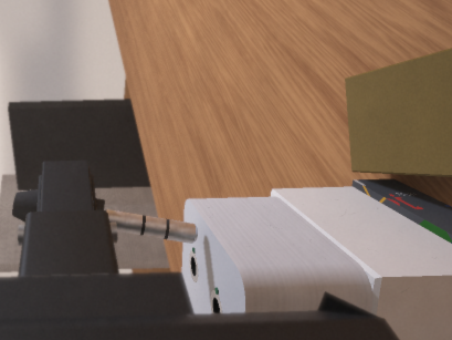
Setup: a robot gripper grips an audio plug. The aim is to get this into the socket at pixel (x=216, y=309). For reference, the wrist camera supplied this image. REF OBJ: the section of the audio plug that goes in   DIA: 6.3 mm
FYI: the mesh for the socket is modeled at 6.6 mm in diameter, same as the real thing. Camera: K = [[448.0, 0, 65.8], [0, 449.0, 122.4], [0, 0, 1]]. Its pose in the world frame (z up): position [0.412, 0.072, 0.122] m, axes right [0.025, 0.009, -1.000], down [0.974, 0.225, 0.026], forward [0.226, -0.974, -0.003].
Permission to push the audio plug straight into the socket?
Not yet. Swing the audio plug's back end 11° toward the bottom of the picture and 2° nearer to the camera, pivoting on its tip. Move the audio plug 22.0 mm toward the bottom of the picture and 2.3 mm nearer to the camera. Then push it straight in.
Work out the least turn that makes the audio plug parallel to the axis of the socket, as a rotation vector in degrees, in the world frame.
[-8, 8, 0]
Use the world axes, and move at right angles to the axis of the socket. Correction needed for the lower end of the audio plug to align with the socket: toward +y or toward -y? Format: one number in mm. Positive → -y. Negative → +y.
-13.5
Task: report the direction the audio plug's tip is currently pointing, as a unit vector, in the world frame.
[0.15, 0.13, -0.98]
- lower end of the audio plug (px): (196, 234)
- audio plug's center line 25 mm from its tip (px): (117, 221)
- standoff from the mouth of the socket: 2.8 mm
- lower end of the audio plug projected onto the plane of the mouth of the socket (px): (205, 233)
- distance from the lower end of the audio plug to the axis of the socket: 22.1 mm
